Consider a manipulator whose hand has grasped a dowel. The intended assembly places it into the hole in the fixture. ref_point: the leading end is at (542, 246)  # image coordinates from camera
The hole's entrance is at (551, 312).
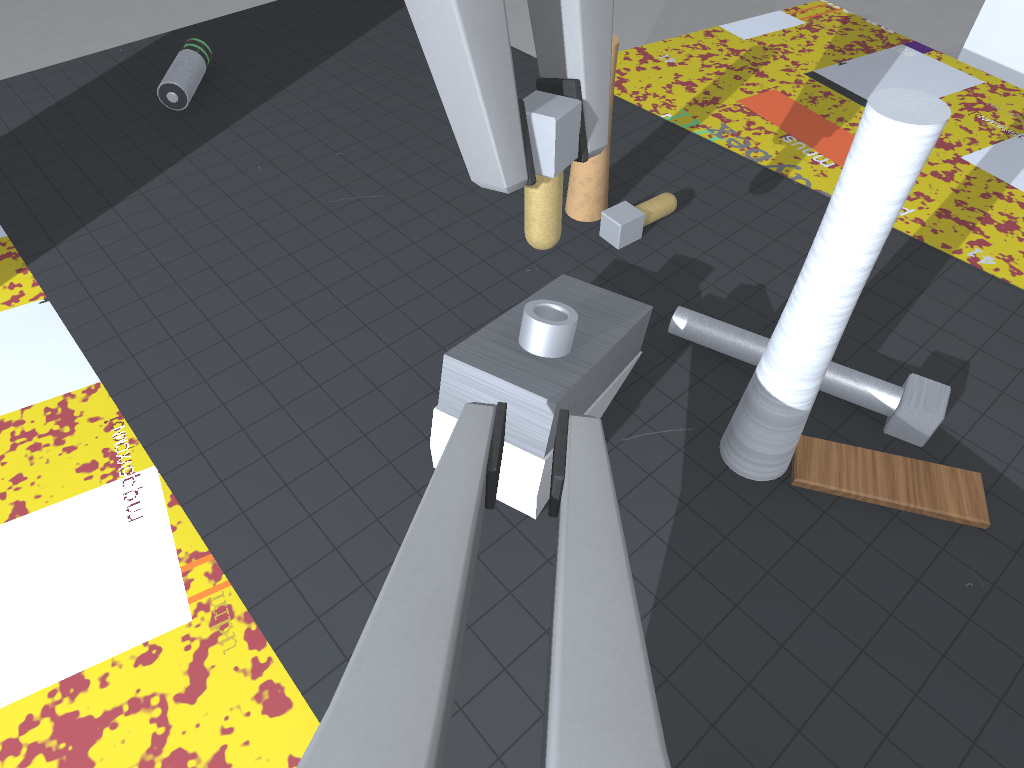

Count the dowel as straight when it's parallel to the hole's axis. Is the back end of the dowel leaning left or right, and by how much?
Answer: Left, 8°
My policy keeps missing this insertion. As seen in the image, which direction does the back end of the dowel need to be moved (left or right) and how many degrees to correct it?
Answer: Right, 8 degrees
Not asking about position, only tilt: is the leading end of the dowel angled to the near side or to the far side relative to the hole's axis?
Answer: far side
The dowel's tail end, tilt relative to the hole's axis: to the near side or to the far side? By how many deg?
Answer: near side, 13 degrees
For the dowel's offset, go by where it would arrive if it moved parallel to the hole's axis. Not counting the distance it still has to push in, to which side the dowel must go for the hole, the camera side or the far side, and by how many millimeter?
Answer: To the far side, 6.6 mm.
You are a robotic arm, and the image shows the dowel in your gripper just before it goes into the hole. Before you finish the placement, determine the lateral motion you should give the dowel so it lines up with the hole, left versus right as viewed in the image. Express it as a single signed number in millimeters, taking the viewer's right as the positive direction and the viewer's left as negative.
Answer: +5.3 mm
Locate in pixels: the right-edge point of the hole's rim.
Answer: (568, 315)
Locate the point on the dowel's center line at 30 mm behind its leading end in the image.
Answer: (544, 122)
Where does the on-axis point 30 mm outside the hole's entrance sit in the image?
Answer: (574, 200)
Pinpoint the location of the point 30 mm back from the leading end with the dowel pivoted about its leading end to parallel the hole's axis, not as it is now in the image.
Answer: (567, 115)
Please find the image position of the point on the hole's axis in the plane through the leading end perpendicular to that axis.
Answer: (566, 241)
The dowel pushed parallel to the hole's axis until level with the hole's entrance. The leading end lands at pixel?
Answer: (528, 319)
